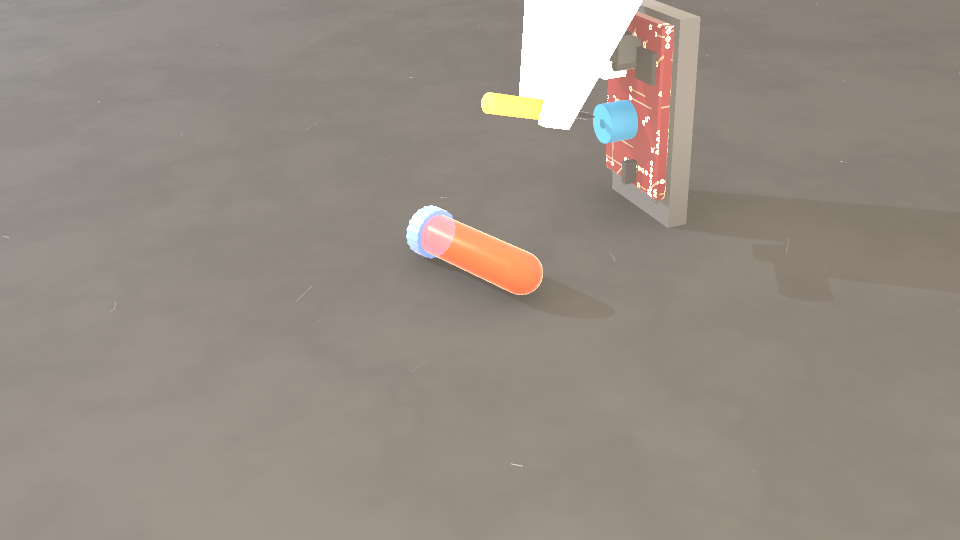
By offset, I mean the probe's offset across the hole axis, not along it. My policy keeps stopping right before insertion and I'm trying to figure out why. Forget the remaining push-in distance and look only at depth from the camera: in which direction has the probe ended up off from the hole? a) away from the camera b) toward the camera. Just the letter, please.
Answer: a
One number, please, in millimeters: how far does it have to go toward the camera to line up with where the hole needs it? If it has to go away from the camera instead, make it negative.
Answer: +1.5 mm
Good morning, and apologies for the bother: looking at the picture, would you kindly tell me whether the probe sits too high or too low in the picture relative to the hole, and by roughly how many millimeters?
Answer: Too high, by 2.7 mm
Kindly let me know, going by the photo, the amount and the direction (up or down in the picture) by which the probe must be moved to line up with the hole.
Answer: Down, 2.7 mm
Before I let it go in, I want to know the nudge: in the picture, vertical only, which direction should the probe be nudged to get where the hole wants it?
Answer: Down
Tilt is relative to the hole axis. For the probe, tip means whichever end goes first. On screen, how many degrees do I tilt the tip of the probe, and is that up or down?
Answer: 11°, up
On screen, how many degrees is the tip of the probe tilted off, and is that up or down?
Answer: 11°, down
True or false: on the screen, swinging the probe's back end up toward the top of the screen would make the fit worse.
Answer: True
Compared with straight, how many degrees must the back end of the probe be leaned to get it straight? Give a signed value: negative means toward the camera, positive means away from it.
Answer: +23°
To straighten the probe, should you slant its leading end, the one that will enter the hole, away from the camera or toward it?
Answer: toward
